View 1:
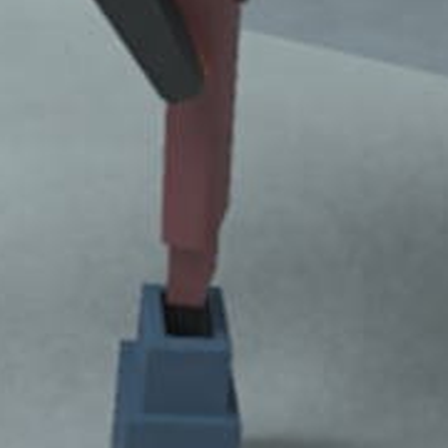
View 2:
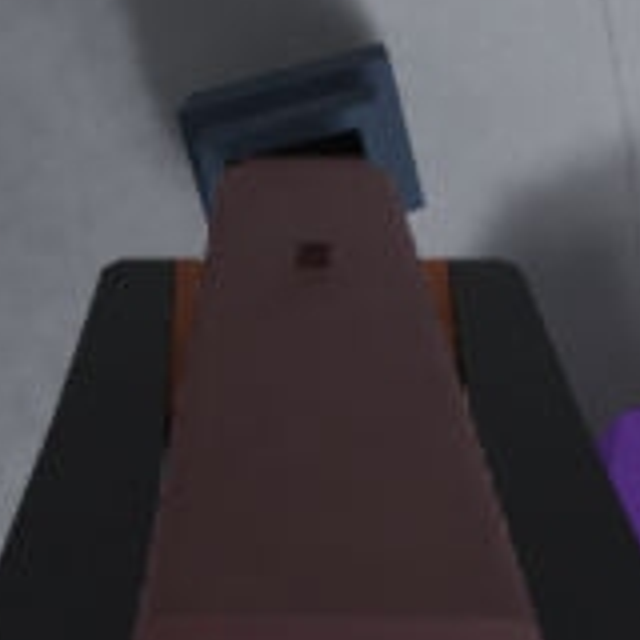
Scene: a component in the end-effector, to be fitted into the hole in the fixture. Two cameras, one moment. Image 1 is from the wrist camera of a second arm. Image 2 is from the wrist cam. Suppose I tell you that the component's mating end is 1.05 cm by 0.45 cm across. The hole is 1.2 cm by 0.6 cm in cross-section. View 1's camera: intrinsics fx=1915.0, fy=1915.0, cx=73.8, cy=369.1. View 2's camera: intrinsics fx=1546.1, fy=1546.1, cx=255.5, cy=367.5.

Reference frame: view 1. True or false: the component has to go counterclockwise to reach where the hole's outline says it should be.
True.

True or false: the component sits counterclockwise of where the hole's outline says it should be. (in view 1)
False.

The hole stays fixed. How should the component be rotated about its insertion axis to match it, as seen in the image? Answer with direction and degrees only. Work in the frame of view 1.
counterclockwise 15 degrees

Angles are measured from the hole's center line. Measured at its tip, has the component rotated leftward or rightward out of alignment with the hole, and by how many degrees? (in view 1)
Rightward, 3°

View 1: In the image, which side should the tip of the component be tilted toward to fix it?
Left

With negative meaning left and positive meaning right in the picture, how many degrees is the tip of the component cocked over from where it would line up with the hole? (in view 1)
3°
